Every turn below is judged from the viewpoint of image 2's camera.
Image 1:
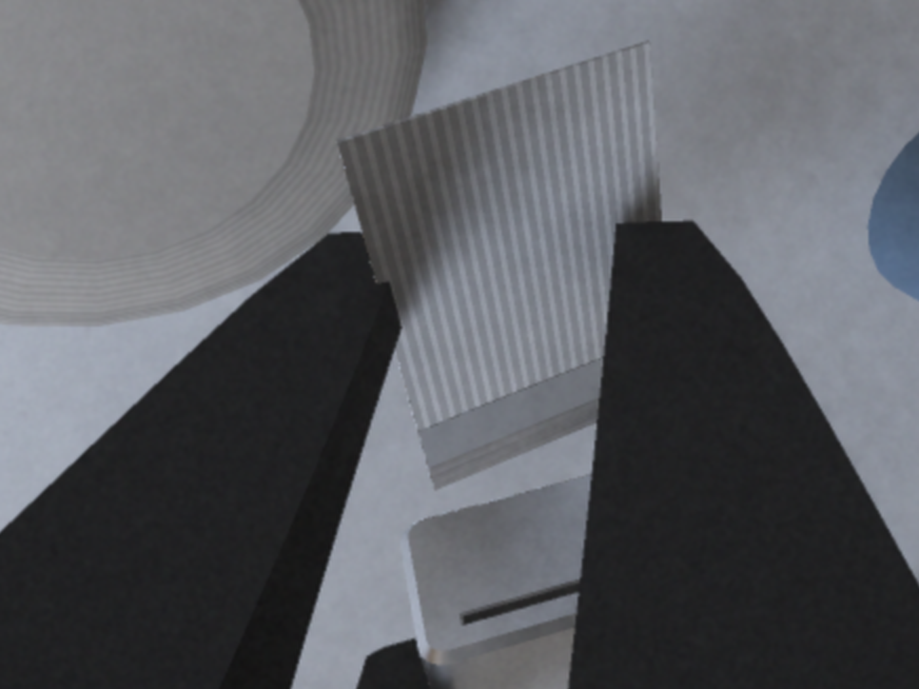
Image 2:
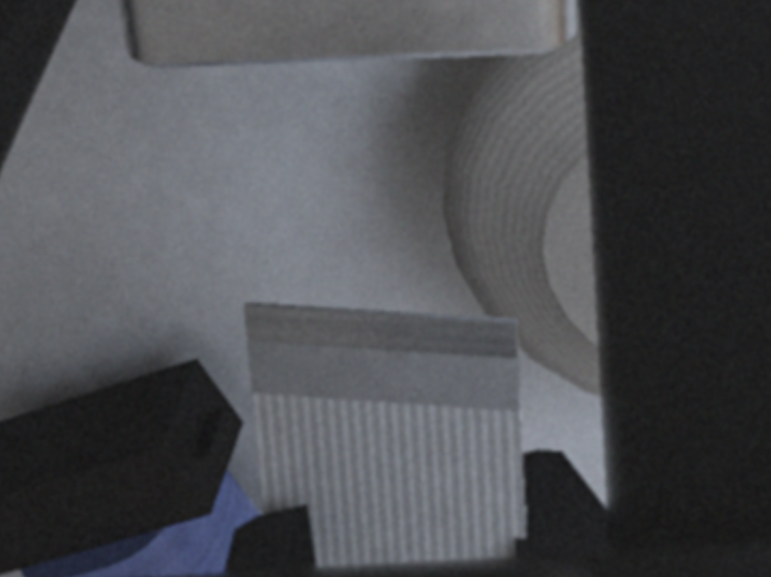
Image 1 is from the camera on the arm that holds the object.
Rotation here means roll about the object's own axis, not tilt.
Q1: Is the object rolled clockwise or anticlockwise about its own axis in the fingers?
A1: Clockwise
